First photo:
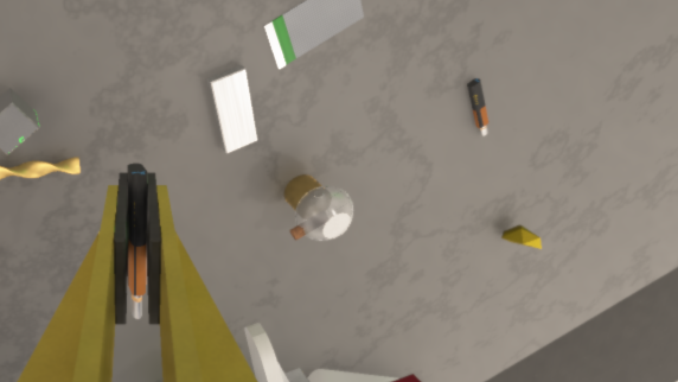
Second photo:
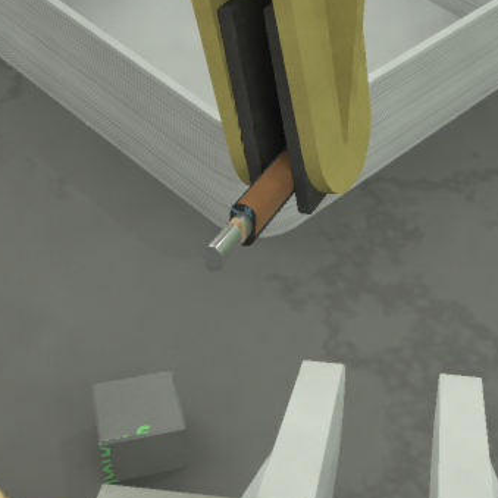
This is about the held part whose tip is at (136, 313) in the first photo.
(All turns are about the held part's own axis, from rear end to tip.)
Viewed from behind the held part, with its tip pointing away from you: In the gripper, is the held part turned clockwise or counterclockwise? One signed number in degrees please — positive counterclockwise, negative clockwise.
17

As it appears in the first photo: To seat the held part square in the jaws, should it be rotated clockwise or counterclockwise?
Clockwise

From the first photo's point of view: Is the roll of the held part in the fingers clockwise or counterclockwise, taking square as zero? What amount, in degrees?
Counterclockwise, 17°

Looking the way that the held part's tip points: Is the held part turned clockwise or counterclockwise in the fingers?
Counterclockwise

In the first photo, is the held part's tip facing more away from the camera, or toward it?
Away
